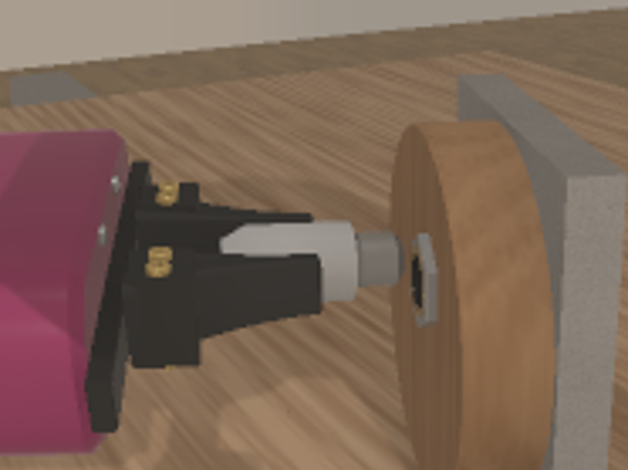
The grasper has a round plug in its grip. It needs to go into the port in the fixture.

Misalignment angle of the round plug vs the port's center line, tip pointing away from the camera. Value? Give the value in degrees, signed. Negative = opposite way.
4
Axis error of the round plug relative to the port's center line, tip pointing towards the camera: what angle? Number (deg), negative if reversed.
-4
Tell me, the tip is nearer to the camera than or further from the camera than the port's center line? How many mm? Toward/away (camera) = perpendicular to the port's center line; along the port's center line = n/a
Unclear from this view: somewhere between 1.0 mm nearer and 19.0 mm further. I'd look again from closer, or from another side.
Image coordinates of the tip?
[400, 257]
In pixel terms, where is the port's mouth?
[417, 281]
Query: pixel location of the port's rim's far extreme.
[412, 281]
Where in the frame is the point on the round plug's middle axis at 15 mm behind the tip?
[346, 260]
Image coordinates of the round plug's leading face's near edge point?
[404, 257]
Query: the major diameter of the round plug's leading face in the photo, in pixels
37
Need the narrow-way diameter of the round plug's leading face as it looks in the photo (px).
9
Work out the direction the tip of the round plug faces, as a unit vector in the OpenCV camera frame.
[0.95, -0.02, 0.31]
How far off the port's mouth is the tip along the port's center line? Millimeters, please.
1.8 mm
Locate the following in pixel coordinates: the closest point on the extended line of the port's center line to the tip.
[410, 281]
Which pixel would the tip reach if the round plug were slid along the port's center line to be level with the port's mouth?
[406, 257]
